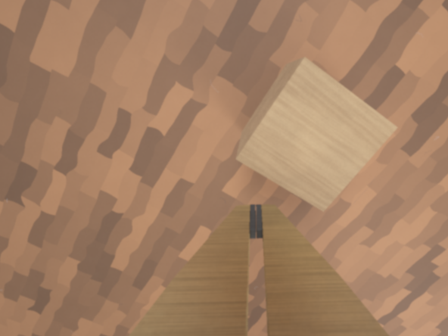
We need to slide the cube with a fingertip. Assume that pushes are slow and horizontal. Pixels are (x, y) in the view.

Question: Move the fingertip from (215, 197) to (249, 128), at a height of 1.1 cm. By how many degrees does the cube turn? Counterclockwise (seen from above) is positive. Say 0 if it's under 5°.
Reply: -15
